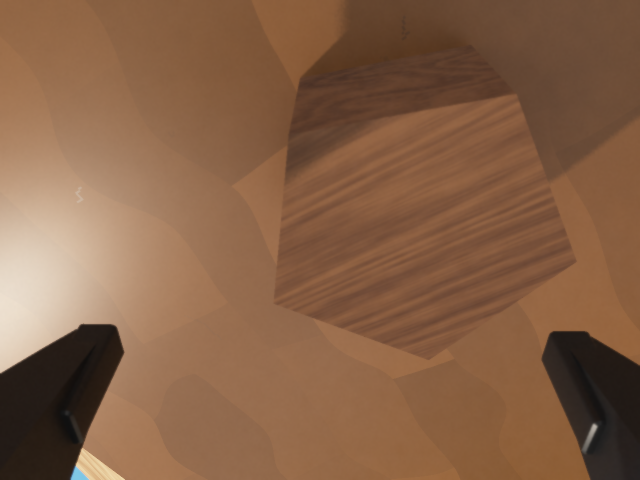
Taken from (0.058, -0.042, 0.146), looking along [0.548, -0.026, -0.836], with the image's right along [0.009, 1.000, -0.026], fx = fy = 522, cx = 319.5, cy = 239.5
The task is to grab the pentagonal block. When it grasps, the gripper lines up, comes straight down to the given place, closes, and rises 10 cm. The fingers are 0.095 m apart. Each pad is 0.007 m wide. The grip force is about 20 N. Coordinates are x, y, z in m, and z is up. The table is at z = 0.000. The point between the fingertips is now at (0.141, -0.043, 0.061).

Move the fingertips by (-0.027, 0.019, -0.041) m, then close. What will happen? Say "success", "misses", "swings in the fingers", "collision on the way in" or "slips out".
success

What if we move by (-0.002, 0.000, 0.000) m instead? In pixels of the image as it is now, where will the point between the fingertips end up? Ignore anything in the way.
(331, 336)

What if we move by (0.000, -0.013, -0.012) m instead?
(280, 306)

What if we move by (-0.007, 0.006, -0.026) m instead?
(353, 250)

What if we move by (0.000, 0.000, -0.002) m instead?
(331, 335)

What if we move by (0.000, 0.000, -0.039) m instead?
(332, 244)
